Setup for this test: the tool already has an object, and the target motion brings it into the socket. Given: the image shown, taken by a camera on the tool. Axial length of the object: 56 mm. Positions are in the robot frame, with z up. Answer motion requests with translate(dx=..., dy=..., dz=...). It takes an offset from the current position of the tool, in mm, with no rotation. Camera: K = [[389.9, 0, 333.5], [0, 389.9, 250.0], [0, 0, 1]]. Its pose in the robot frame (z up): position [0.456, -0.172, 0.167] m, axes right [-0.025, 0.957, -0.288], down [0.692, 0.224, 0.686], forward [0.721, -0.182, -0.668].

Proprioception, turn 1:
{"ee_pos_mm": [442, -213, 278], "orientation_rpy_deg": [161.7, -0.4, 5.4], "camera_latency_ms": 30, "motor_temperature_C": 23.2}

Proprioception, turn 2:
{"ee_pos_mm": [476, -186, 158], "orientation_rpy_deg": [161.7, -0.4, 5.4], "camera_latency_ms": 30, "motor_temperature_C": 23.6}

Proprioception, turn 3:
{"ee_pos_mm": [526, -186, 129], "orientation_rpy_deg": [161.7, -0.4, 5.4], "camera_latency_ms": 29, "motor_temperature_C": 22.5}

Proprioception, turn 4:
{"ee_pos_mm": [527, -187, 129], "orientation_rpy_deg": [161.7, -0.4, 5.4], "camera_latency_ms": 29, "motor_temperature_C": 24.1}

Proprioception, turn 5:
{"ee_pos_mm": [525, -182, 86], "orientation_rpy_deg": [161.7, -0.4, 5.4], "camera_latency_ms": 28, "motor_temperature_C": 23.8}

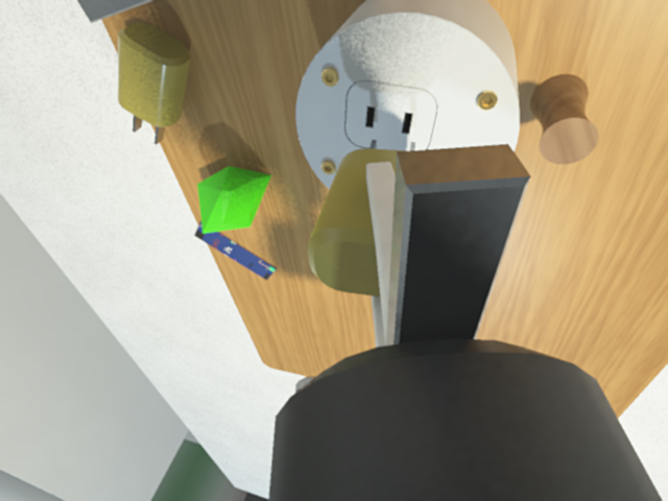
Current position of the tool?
[525, -182, 86]

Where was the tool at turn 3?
[526, -186, 129]

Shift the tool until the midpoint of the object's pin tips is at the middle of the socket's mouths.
translate(dx=-6, dy=-4, dz=-8)

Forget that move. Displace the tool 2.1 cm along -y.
translate(dx=0, dy=-21, dz=0)
